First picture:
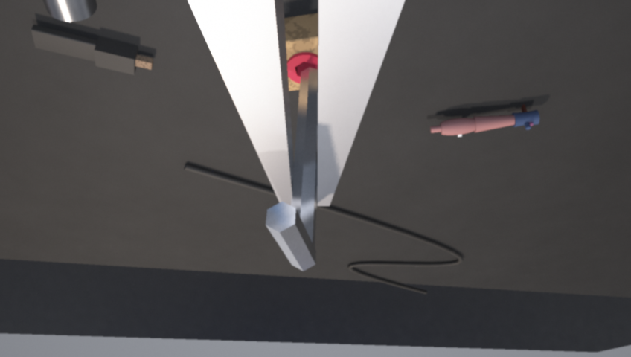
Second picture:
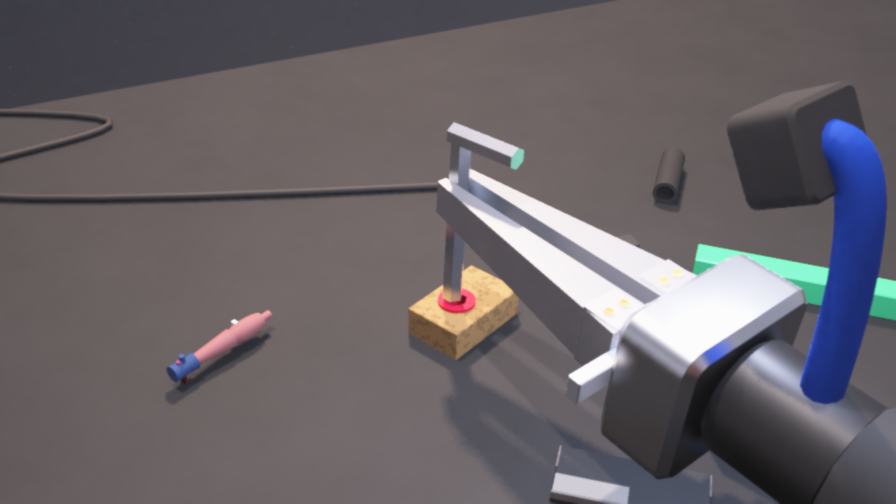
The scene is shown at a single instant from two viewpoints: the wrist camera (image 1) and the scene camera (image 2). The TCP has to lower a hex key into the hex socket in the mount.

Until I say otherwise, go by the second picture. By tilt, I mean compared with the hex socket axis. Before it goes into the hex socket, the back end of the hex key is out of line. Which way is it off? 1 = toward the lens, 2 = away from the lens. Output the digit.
2
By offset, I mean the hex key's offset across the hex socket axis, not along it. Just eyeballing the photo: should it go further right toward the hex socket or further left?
It should go further right.
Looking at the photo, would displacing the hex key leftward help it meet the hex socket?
No
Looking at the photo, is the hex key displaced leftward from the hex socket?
Yes
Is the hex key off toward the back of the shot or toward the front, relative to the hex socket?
Toward the front
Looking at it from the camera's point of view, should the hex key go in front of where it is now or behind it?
behind
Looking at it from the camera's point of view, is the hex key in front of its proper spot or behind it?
front
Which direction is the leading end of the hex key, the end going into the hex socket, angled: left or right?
left
